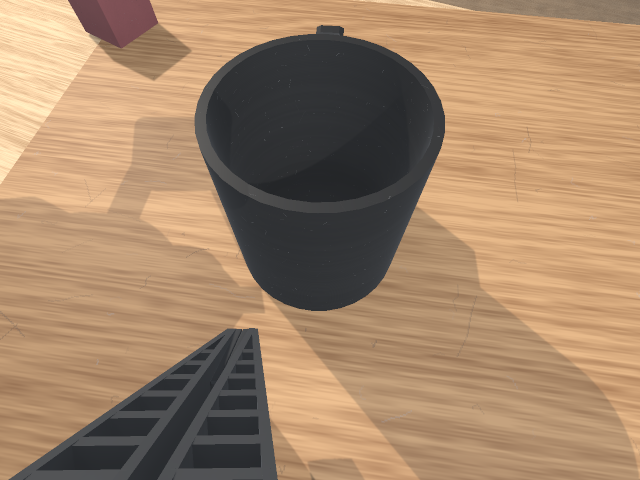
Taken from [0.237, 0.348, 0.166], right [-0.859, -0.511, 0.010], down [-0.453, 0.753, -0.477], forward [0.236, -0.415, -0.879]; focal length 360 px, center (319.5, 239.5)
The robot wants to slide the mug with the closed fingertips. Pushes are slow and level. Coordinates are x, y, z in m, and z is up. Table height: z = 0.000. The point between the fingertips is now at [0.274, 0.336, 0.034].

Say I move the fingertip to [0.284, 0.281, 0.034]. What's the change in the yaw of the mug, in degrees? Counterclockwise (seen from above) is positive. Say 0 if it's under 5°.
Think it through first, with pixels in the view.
The push goes from [243, 342] to [300, 219].
In the view, it goes mostly up.
The center of mass is at [320, 187].
The push's line passes through the center of mass.
Pushing up, through the center of mass, slides it with almost no turn.
Answer: 0

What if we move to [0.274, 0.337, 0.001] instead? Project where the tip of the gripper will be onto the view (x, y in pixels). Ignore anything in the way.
[255, 361]

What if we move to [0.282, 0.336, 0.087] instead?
[176, 274]

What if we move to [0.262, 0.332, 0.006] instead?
[285, 364]

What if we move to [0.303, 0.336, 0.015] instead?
[196, 317]
